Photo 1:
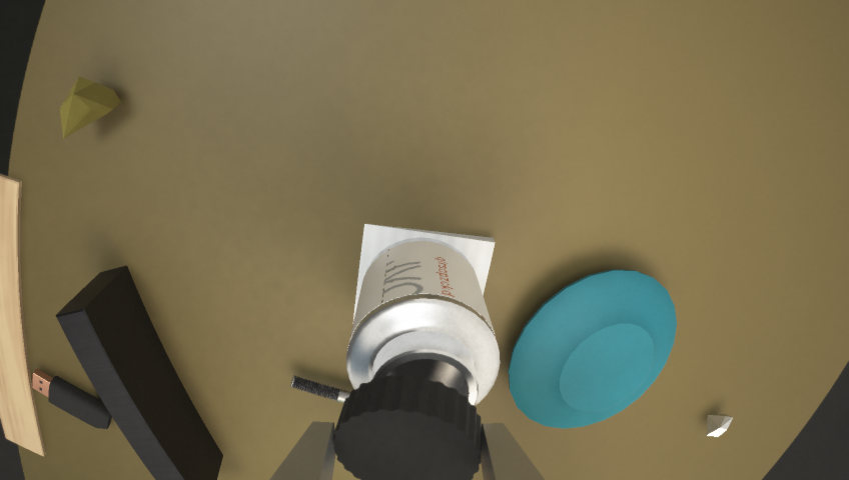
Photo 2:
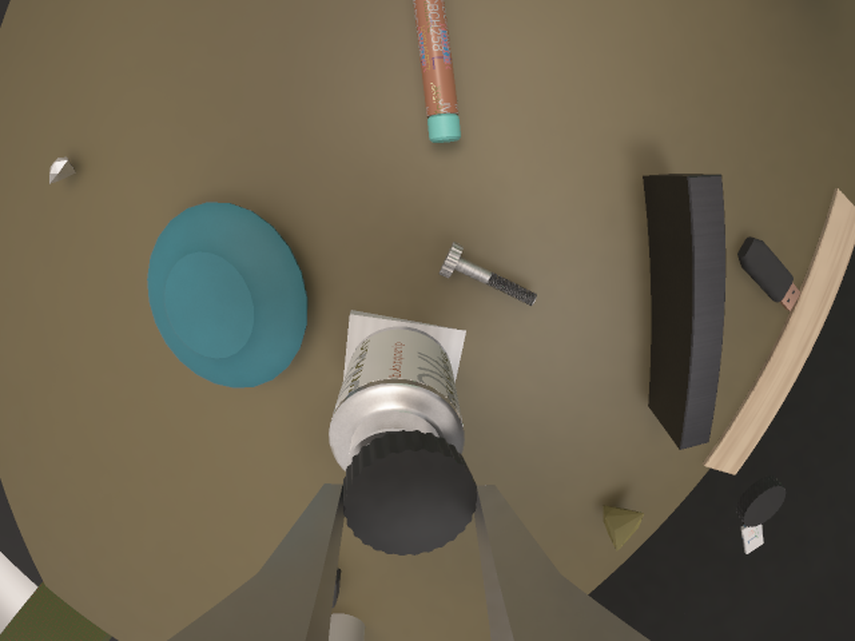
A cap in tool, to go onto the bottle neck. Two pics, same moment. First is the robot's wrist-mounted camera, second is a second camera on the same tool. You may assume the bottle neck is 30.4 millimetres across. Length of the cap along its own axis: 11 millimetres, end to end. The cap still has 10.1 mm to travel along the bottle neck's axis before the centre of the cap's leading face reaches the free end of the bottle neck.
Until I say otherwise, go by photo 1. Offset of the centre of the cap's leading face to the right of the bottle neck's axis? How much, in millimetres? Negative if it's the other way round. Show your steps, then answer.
Leading end at (411, 424), bottle neck at (424, 395)
Gap along the axis ≈ 10.1 mm
Pushed straight on, it lands at (411, 400)
Its miss has a component of 13.6 px to the left
Scale that way ≈ 3.6 px/mm
Offset = 13.6 / 3.6 = 3.8 mm
So: -3.8
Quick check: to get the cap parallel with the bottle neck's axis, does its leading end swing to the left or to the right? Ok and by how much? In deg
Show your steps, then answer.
Leading end at (411, 424)
10 mm back along its center line: (405, 454)
If it were straight, that would be at (411, 451)
The difference has a component of 5.6 px to the left
At about 4.07 px/mm, that's 5.6 / 4.07 = 1.4 mm
Its tail end leans asin(1.4 / 10) = 8° that way, so its leading end points to the right
So: left, 8°
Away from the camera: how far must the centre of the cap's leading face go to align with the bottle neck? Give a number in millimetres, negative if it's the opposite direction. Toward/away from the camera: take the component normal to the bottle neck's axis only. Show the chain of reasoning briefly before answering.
Photo 1: leading end at (411, 424), bottle neck at (424, 395)
Photo 2: leading end at (406, 485), bottle neck at (395, 468)
Let g be the gap along the axis, d the offset away from photo 1's camera, and s the offset to the right in photo 1
s ≈ -3.8 mm
In photo 1 it looks 7.7 mm out along the axis: 0.63 g + 0.78 d + 0.02 s = 7.7
In photo 2 it looks 4.8 mm out along the axis: 0.64 g - 0.76 d + 0.07 s = 4.8
Solving: g = 10.1 mm, d = 1.8 mm
So: -1.8
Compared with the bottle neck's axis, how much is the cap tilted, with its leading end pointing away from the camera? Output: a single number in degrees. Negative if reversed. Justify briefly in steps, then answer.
If it were straight, the cap would be seen about 42° from end-on
It's seen about 51° from end-on
Its tail end leans 51 - 42 = 9° further from the camera, so its leading end points nearer to the camera
So: -9
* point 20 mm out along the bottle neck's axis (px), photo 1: (426, 445)
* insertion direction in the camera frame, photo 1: [-0.03, -0.34, 0.94]
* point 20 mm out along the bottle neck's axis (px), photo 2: (392, 513)
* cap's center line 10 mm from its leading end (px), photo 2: (411, 505)
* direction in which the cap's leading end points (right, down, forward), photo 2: [-0.16, -0.20, 0.97]
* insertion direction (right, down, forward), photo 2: [-0.03, -0.34, 0.94]
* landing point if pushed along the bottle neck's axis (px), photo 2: (406, 463)
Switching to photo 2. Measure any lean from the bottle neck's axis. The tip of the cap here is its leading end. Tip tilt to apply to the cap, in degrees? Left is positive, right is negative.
-7°
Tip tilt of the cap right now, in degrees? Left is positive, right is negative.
+7°
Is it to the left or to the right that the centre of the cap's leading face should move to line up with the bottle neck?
left
